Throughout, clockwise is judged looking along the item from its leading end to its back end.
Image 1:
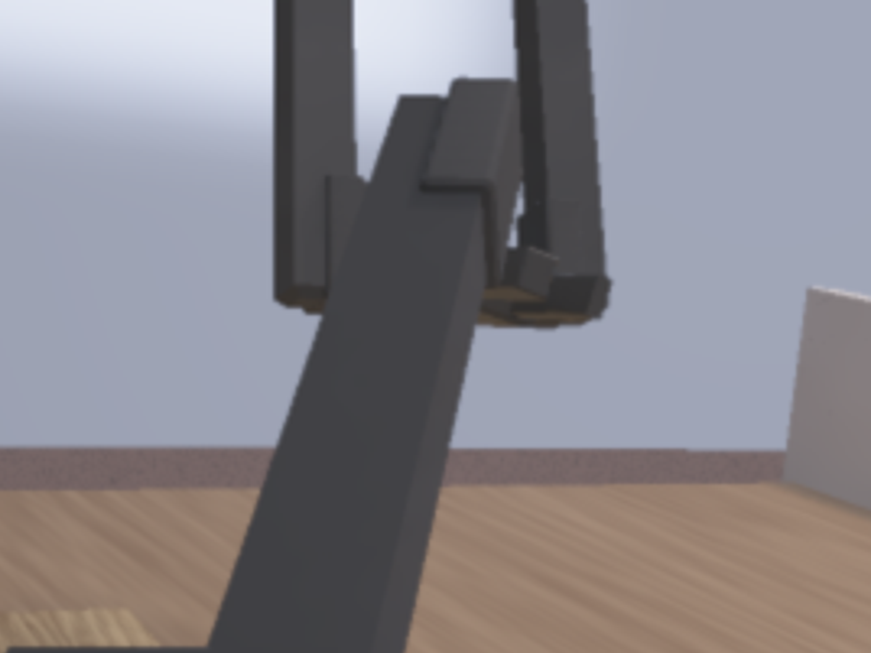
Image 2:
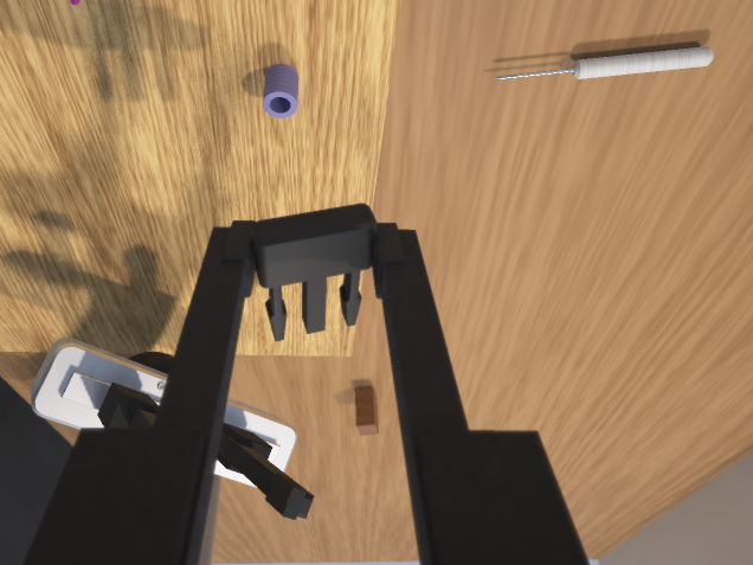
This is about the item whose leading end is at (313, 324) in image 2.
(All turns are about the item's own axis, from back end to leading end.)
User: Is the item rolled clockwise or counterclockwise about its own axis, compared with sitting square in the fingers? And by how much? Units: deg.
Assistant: 15° clockwise

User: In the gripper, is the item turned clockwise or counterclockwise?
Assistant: Clockwise

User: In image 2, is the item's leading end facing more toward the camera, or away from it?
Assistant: Away
